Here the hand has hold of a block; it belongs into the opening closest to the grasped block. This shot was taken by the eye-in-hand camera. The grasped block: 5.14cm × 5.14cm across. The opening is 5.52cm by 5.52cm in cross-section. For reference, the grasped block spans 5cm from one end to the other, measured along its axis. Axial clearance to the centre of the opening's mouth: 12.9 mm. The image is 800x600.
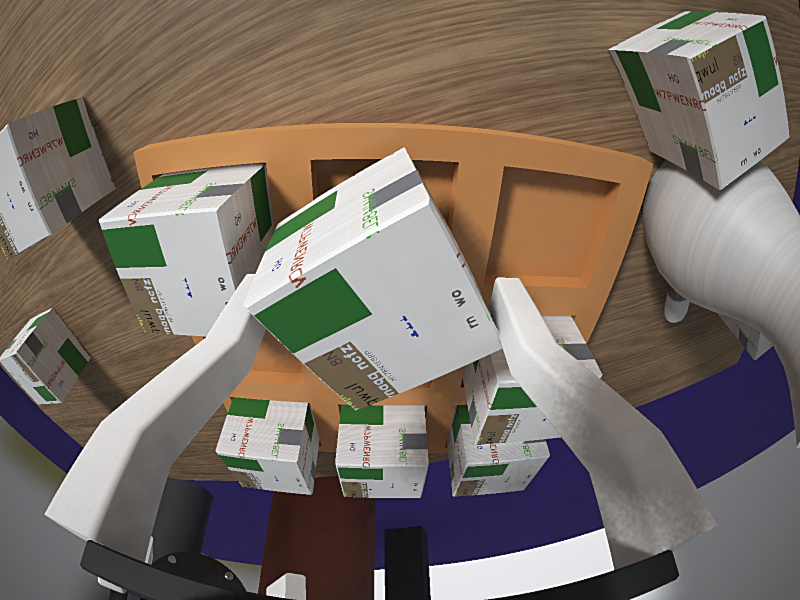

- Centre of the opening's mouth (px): [383, 225]
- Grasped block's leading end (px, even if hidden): [376, 240]
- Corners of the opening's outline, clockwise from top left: [310, 159], [459, 162], [445, 283], [321, 281]
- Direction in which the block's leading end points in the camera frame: [-0.10, -0.60, 0.79]
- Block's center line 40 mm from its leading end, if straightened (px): [370, 308]
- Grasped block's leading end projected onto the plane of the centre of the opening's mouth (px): [377, 225]
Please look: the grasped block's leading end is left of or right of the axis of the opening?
Left
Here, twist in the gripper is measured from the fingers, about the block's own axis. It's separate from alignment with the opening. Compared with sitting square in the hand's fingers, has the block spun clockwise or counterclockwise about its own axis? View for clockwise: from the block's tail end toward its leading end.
Counterclockwise
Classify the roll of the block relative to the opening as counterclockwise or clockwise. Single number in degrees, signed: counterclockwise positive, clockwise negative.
31
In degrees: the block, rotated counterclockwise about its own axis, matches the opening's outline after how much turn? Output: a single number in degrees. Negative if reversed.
-31
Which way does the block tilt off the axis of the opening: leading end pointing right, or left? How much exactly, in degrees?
Left, 4°
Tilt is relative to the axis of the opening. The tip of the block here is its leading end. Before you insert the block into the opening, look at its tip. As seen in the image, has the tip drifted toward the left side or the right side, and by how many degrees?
The left side, 4 degrees
